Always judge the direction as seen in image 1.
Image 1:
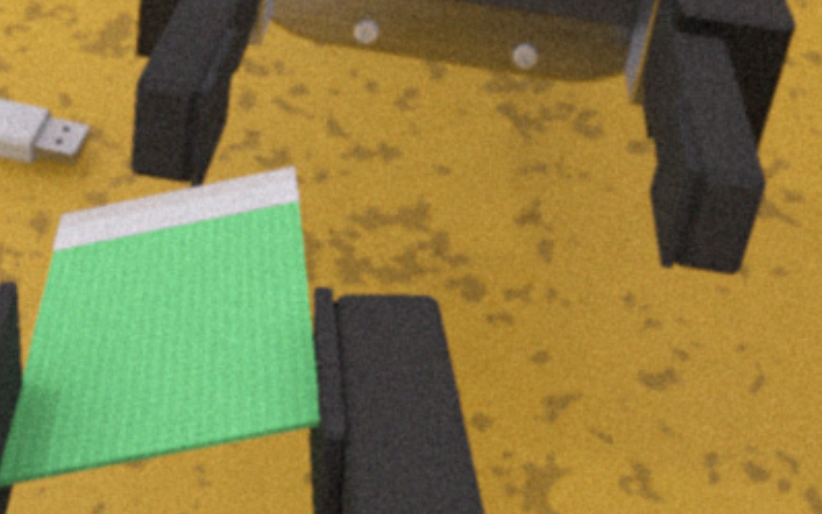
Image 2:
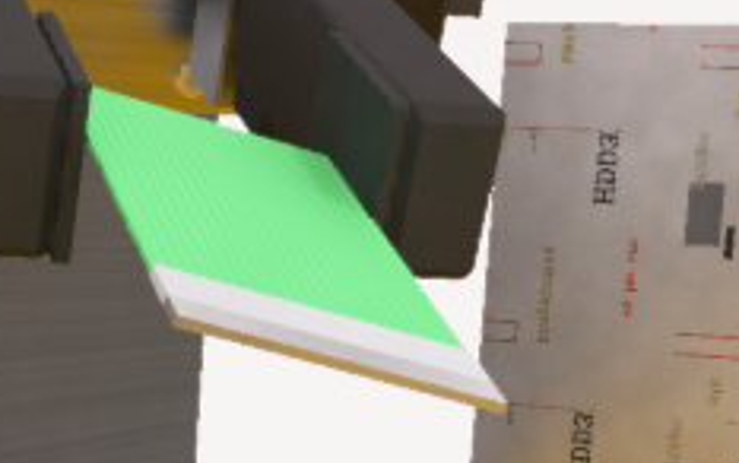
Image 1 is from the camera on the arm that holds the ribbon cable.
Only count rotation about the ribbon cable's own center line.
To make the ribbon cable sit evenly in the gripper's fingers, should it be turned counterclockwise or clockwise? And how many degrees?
13.1 deg clockwise

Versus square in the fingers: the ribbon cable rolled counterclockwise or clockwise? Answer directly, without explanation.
Counterclockwise
